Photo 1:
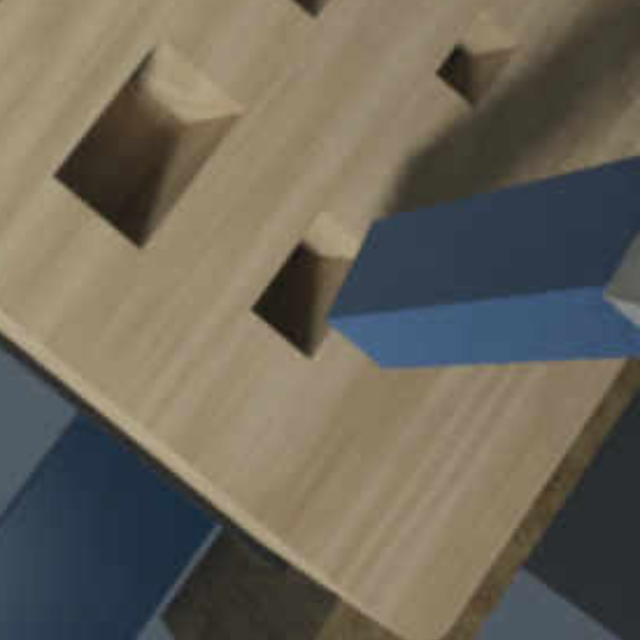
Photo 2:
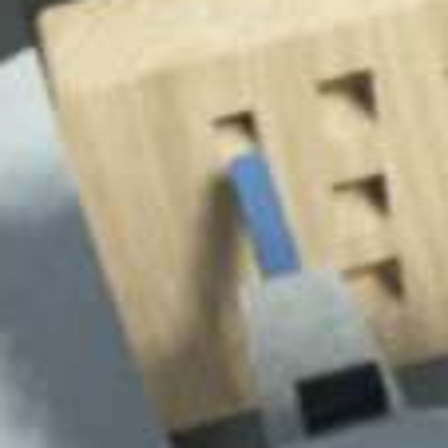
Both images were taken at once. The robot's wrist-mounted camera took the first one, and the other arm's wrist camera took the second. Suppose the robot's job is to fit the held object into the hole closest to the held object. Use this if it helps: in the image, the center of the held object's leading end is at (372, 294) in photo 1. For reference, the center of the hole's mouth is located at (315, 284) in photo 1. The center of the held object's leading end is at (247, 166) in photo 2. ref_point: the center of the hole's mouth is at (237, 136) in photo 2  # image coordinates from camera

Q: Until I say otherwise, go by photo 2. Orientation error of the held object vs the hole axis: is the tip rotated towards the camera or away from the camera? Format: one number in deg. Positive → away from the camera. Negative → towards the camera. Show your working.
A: If it were straight, the held object would be seen about 47° from end-on
It's seen about 62° from end-on
Its tail end leans 62 - 47 = 15° away from the camera, so its tip points towards the camera
Answer: -15
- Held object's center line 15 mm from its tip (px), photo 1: (538, 269)
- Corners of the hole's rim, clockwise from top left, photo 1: (321, 210), (380, 260), (309, 360), (249, 309)
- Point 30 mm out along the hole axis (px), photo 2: (276, 255)
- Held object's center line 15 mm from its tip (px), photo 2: (270, 237)
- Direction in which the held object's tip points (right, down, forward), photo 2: [-0.33, -0.86, 0.38]
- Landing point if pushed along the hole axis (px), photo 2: (237, 136)
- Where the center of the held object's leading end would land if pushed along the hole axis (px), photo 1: (315, 285)
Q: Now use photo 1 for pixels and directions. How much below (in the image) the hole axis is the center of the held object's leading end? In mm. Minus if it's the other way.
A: 0.1
